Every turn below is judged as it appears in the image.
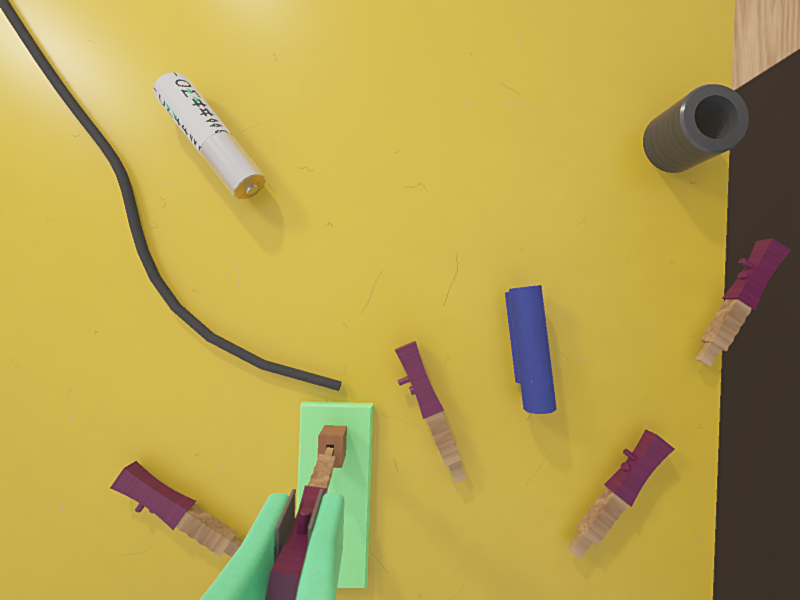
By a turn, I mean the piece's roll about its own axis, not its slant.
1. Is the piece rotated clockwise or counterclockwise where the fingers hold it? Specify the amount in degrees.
Clockwise, 9 degrees
